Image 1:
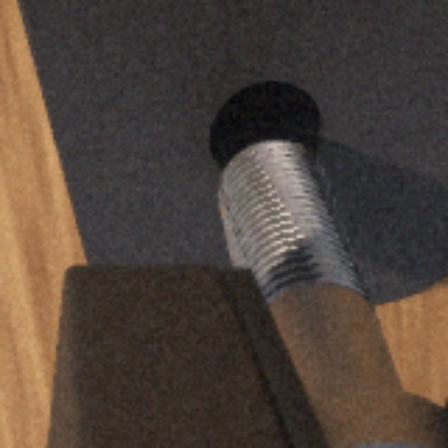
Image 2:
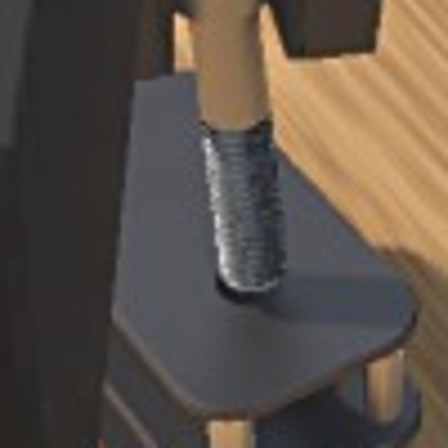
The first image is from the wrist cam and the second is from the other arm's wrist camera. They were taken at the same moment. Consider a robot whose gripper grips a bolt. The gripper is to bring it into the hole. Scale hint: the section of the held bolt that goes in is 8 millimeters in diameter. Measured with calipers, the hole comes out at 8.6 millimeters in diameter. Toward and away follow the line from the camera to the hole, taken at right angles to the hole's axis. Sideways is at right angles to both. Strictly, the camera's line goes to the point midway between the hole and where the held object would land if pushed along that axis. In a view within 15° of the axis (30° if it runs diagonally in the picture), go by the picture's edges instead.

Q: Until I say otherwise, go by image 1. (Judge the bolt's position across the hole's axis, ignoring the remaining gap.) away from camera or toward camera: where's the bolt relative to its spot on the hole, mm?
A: away from camera, 2.4 mm
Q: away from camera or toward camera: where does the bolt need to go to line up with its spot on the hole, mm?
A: toward camera, 2.4 mm
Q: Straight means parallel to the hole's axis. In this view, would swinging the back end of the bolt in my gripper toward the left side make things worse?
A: Yes
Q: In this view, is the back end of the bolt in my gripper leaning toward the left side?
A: Yes
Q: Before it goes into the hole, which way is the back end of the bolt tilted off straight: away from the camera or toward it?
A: The back end is tilted 2° toward the camera.
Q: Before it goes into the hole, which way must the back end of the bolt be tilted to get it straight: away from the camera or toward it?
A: The back end must be tilted 2° away from the camera.
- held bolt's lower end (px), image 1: (270, 186)
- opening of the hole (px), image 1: (265, 134)
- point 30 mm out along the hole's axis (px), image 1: (341, 325)
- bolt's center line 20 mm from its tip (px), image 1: (306, 310)
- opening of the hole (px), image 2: (251, 279)
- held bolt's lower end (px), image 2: (255, 269)
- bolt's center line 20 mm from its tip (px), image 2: (238, 133)
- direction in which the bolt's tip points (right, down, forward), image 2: [0.08, 0.84, 0.53]
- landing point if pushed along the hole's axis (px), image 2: (257, 294)
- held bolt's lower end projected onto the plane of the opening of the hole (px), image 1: (262, 165)
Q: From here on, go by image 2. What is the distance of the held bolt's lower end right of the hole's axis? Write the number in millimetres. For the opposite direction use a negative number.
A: 0.5
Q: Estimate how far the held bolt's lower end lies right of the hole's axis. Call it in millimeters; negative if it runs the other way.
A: 0.5
